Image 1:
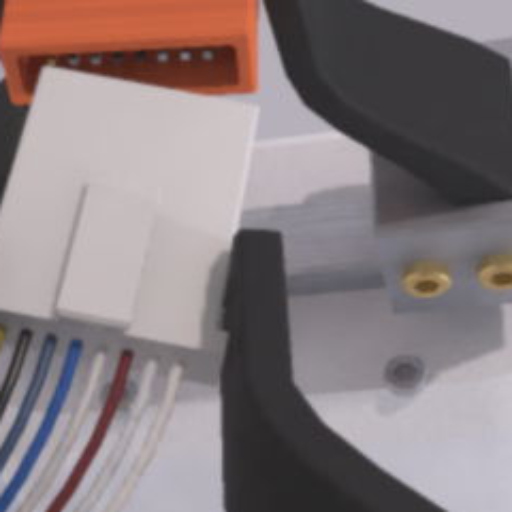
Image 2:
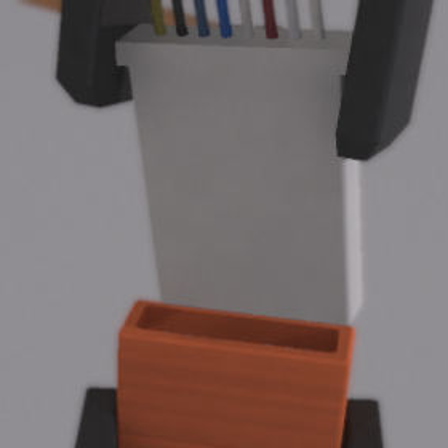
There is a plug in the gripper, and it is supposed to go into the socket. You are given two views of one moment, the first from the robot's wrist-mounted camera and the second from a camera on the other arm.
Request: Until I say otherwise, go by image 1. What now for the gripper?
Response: Swing the plug's tail end 7 deg right and 5 deg toward the camera, pivoting on its leading end. Twist it 12 deg counterclockwise, as seen from its tail end. Move the plug 2.1 mm left. Then slide it straight in.

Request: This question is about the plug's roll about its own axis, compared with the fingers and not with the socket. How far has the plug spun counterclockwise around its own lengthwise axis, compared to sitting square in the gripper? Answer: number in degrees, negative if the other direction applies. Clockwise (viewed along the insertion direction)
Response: -1
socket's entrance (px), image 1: (127, 70)
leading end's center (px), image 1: (148, 100)
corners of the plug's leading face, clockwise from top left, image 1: (42, 63), (260, 103), (253, 136), (41, 96)
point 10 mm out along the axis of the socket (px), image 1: (120, 152)
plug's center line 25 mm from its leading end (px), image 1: (91, 339)
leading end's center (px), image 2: (260, 304)
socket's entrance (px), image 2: (238, 328)
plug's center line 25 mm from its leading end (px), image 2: (238, 42)
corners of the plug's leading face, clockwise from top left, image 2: (177, 283), (363, 304), (350, 328), (159, 305)
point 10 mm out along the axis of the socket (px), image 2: (244, 233)
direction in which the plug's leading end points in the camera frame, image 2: [0.08, 0.83, 0.55]
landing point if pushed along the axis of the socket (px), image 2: (257, 334)
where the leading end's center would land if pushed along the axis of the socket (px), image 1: (150, 74)

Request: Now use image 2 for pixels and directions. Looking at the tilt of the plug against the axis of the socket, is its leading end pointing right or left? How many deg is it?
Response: right, 8 deg

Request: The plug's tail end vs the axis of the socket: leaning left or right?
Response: left
